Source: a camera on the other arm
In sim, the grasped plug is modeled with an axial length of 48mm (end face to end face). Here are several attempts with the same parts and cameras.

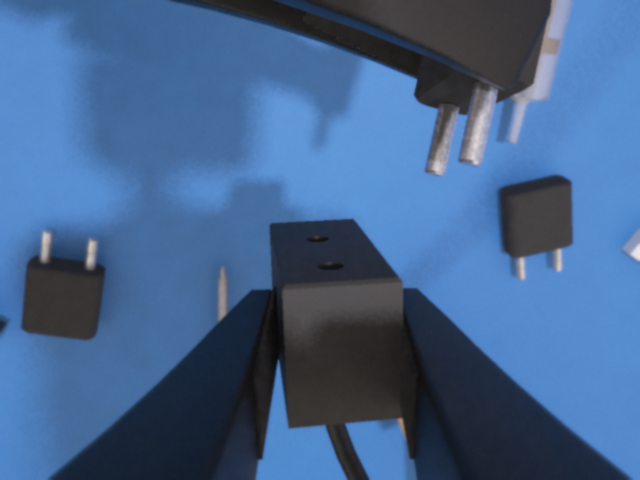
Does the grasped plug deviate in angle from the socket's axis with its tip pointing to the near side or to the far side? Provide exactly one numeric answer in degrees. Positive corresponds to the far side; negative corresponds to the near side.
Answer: -18.1
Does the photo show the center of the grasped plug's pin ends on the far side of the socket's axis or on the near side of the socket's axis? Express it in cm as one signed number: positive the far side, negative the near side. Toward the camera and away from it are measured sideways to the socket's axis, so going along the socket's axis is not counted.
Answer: 0.60
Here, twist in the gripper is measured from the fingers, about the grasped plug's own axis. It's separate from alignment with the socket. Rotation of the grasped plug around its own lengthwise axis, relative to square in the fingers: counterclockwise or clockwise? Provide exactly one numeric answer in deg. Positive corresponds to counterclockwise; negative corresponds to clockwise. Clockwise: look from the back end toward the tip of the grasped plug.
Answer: -2.1
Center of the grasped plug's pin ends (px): x=450, y=170
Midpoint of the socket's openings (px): x=323, y=251
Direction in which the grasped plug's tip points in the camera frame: [-0.22, 0.97, -0.03]
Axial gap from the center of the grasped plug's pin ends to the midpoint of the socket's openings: 1.48 cm

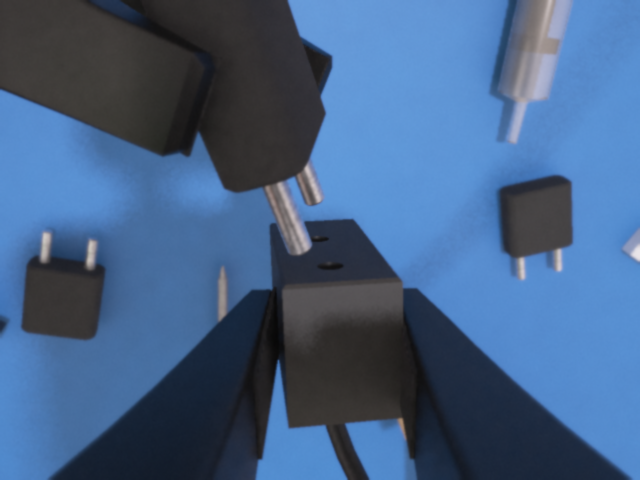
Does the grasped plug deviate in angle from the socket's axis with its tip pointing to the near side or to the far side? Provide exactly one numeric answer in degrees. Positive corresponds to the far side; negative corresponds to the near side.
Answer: 11.8
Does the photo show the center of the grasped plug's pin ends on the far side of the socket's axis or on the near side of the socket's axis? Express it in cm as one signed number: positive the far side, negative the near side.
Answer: -0.42
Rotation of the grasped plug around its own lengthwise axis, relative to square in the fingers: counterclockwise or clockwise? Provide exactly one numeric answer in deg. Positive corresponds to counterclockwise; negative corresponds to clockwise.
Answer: 12.5
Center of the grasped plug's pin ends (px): x=308, y=224
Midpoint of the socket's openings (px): x=323, y=251
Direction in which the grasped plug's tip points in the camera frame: [0.32, 0.84, 0.43]
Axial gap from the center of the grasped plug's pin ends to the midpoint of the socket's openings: 0.66 cm

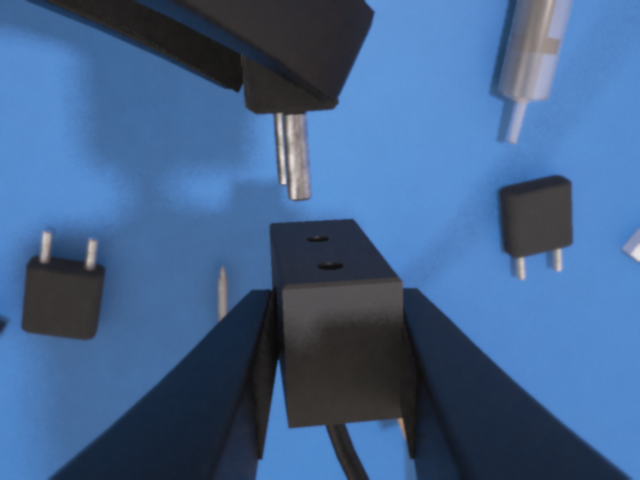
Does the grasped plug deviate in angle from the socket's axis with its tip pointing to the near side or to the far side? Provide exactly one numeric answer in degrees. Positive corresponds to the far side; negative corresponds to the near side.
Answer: -1.8
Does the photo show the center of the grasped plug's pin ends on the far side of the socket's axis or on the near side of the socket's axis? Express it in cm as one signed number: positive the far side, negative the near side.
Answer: -0.03
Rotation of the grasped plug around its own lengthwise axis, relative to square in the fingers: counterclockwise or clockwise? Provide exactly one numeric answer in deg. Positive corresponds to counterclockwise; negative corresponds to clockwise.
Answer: -22.5
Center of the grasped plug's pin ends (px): x=293, y=191
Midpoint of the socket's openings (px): x=323, y=251
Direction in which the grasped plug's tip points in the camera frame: [0.06, 0.97, 0.23]
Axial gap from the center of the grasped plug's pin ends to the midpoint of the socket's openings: 1.21 cm

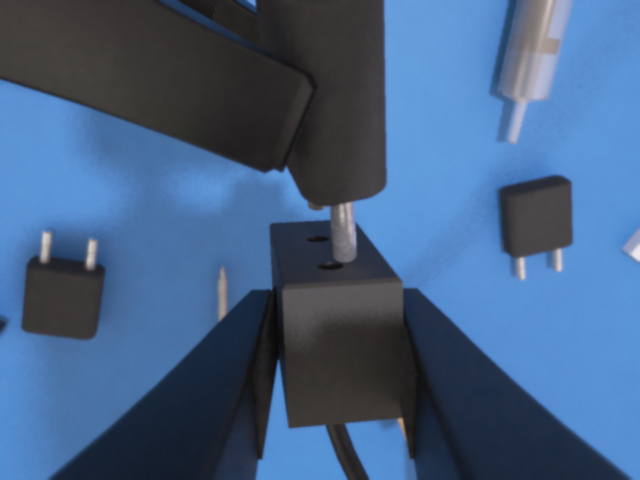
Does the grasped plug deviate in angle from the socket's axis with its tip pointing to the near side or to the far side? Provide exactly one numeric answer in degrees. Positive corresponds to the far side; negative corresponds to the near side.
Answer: 19.6
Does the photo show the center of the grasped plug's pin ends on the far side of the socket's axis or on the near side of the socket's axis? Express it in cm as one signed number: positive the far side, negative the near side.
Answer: 0.22
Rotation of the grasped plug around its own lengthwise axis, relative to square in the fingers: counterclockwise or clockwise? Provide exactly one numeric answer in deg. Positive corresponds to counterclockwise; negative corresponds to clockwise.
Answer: 29.9
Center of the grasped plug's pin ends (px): x=330, y=230
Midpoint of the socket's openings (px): x=323, y=251
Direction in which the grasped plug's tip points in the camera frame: [0.07, 0.82, 0.57]
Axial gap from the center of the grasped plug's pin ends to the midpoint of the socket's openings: 0.37 cm

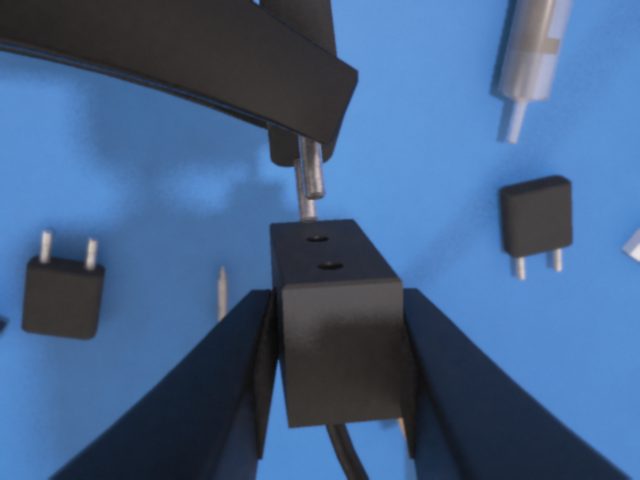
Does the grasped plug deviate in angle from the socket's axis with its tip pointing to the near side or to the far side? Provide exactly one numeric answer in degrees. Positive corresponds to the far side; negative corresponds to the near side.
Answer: -27.2
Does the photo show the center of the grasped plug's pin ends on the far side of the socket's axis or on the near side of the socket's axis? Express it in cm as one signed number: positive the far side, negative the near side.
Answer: 1.35
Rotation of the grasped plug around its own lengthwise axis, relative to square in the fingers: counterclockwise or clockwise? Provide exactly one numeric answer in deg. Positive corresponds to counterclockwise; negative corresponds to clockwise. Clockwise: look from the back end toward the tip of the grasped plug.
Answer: -15.9
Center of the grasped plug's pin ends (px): x=311, y=210
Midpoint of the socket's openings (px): x=323, y=251
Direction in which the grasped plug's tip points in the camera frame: [0.10, 0.97, -0.21]
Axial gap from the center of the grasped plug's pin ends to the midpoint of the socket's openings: 0.53 cm
